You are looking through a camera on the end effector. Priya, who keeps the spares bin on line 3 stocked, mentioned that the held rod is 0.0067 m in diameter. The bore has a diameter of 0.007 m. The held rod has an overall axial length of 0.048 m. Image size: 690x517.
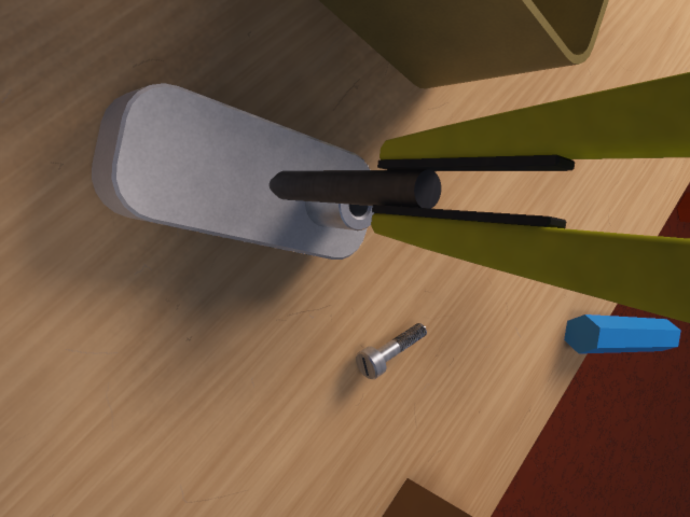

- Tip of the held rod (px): (275, 185)
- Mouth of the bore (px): (360, 204)
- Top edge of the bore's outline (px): (361, 191)
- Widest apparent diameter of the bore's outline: 26 px
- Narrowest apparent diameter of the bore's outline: 19 px
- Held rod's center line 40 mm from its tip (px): (393, 188)
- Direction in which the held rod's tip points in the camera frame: [-0.62, -0.12, 0.77]
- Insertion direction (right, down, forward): [-0.62, -0.12, 0.77]
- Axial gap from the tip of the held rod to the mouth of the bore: 4 mm
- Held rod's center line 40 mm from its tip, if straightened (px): (393, 188)
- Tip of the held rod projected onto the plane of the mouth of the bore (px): (267, 184)
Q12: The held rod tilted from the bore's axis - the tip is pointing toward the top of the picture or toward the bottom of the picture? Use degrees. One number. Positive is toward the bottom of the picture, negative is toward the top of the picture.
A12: 0
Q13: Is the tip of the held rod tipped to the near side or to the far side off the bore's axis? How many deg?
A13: 0°
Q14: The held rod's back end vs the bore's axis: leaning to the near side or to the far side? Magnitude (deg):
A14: 0°
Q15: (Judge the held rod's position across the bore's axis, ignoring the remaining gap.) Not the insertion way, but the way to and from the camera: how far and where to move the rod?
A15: 29 mm farther from the camera
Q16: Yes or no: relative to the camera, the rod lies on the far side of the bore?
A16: No
